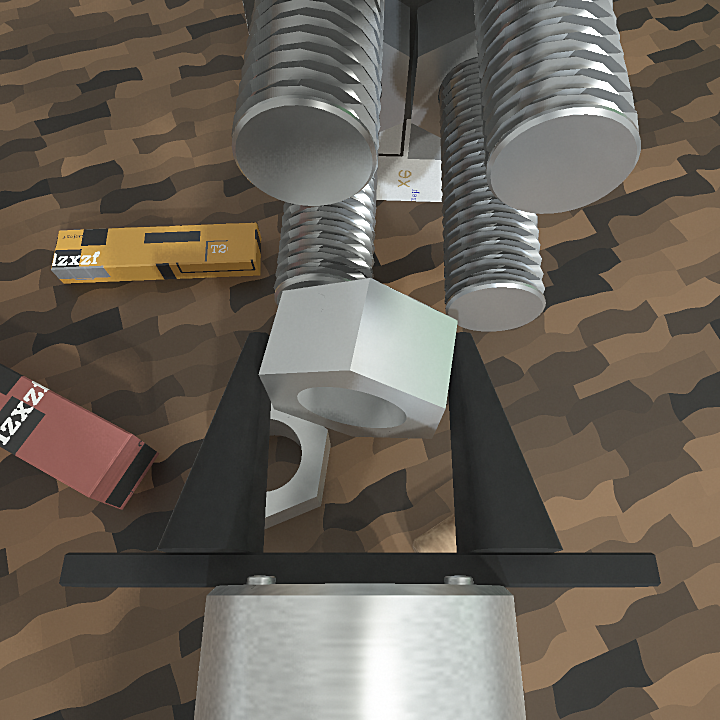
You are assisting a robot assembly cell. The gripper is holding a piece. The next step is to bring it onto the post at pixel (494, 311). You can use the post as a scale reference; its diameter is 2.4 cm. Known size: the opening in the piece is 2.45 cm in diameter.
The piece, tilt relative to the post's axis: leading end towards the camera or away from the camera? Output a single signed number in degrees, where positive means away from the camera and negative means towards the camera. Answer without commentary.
+1
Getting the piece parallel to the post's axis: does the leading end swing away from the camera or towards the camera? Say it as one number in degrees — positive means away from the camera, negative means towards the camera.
-1
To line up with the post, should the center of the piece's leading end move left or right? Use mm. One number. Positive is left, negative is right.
-29.5
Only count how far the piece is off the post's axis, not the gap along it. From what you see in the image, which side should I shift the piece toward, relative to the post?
The right
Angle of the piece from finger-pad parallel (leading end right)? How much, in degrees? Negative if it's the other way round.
+11
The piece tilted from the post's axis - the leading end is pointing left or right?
right
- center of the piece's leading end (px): (368, 327)
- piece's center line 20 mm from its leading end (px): (351, 407)
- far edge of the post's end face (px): (490, 331)
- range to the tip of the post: 13.4 cm
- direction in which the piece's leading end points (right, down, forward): [0.19, -0.90, 0.39]
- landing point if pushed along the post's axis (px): (369, 308)
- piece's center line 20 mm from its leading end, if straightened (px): (365, 408)
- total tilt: 9 degrees
